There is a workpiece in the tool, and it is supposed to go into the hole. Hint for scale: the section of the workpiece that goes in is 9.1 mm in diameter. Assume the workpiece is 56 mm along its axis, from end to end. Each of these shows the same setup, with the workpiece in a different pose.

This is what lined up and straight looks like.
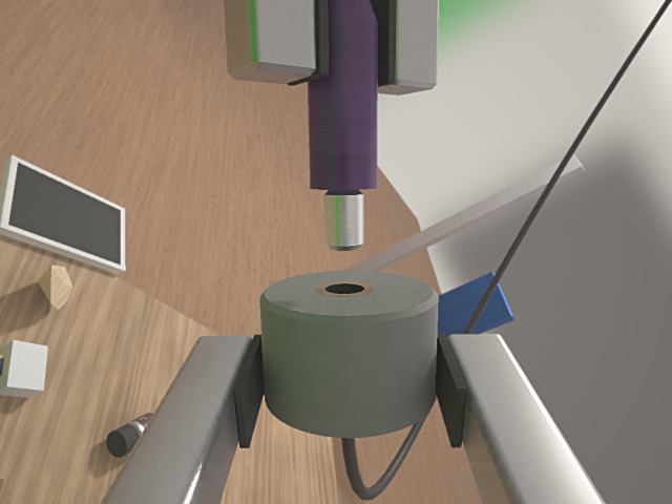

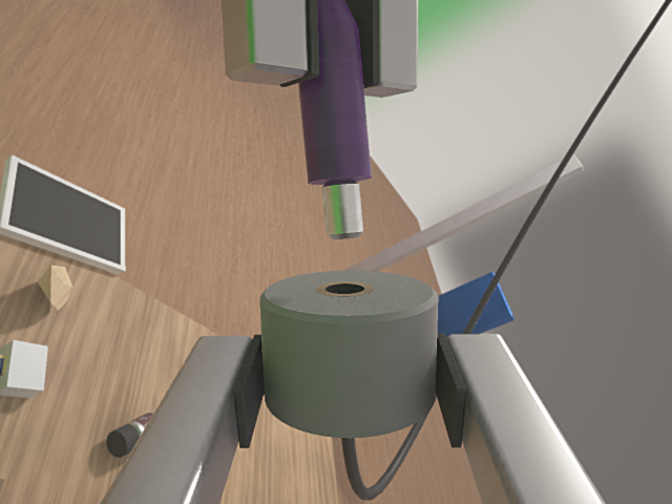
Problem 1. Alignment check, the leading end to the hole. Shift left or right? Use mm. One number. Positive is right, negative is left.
-0.3
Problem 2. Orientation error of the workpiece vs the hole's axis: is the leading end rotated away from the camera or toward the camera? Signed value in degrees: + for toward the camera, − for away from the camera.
8
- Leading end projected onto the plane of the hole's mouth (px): (345, 284)

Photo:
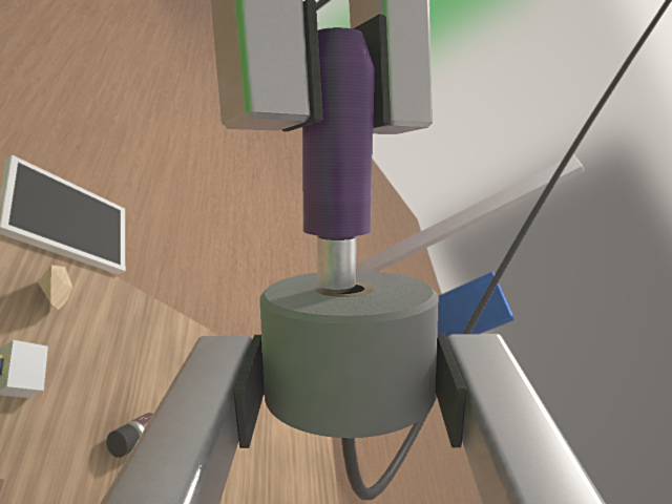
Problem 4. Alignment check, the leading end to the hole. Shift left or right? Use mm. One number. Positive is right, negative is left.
2.0
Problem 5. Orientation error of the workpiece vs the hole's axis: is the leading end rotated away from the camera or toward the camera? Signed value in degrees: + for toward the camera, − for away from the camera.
-2
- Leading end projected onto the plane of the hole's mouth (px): (336, 290)

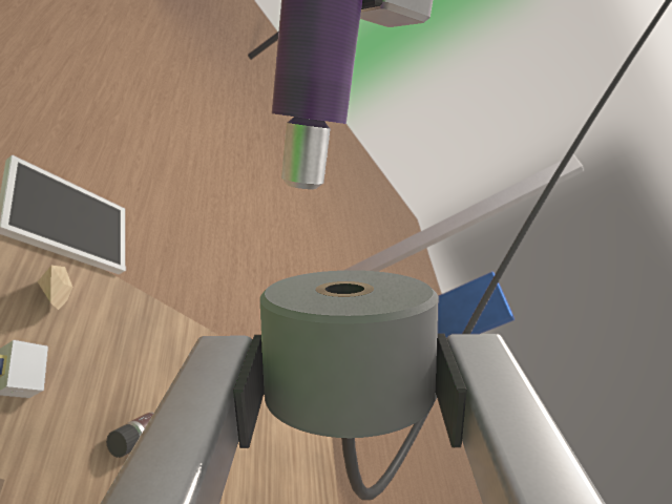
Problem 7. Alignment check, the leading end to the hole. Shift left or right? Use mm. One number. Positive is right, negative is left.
9.2
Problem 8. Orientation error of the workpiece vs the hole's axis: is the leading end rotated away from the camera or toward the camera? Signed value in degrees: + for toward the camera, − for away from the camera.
-5
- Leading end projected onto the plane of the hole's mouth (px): (304, 297)

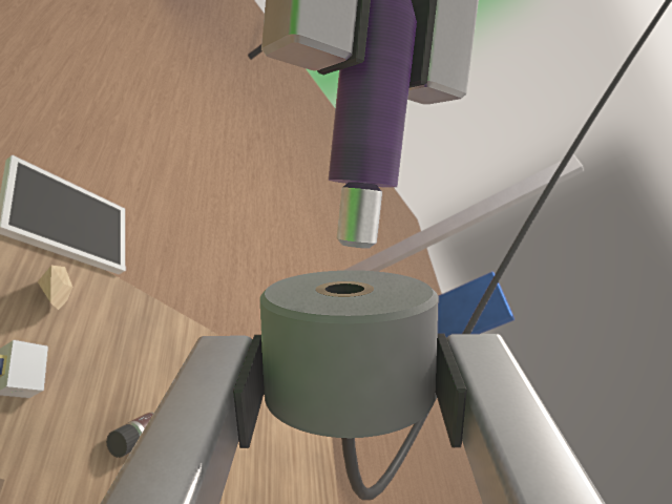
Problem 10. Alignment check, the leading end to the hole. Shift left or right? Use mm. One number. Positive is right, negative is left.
-2.6
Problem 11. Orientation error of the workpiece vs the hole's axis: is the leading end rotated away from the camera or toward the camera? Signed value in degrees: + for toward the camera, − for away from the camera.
5
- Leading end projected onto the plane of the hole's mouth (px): (356, 293)

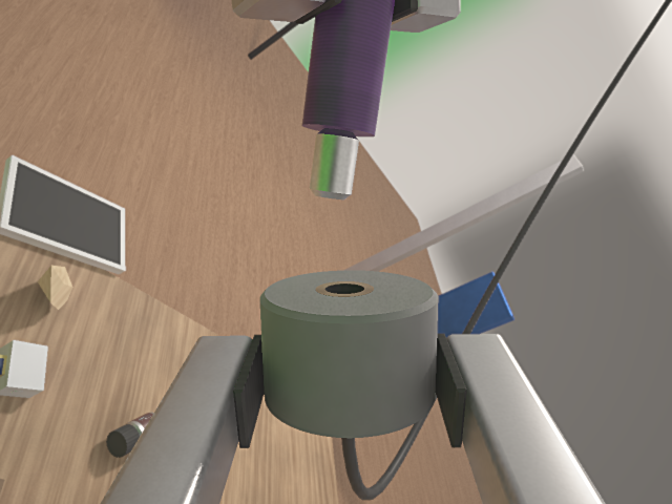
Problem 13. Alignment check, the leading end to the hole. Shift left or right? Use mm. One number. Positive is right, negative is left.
3.2
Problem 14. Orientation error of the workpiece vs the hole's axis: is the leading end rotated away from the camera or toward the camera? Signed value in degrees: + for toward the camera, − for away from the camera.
2
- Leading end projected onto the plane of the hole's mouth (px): (331, 297)

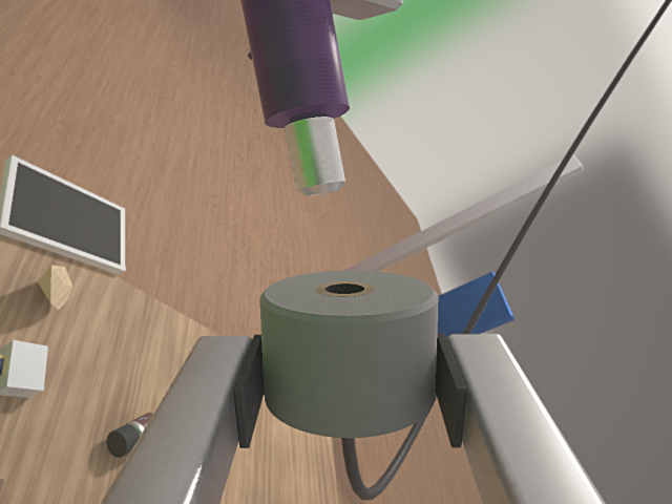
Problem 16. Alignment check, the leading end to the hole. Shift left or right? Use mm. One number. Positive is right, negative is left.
4.3
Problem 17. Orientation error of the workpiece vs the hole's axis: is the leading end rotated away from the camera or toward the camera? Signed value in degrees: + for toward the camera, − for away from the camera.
7
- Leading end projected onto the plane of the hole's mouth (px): (324, 319)

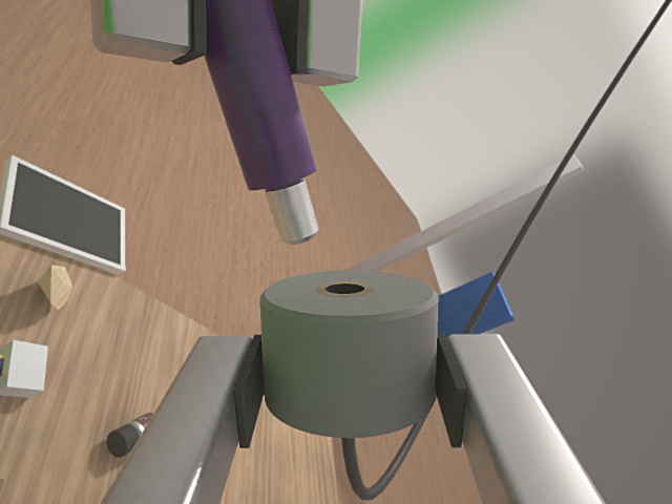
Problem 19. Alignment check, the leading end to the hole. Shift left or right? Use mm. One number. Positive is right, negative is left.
9.9
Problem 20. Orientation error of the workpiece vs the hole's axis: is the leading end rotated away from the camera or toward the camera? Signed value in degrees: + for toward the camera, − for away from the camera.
-8
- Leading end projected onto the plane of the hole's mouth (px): (302, 294)
